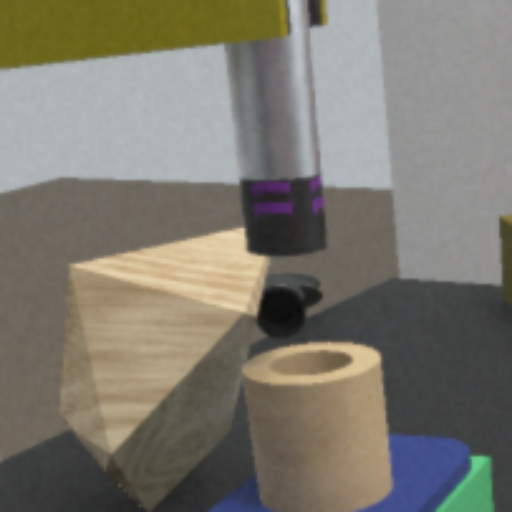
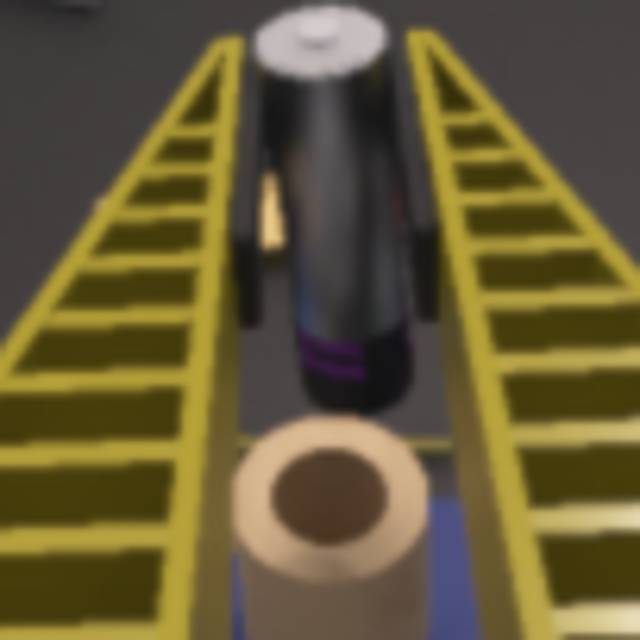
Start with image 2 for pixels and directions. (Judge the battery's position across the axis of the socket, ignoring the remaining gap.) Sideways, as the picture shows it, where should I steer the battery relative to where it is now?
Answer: Further left
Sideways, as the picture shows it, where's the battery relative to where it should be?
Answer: Too far right
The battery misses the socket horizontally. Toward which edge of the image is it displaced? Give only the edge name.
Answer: right
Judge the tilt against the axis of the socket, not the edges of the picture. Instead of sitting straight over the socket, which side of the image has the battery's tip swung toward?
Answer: Right
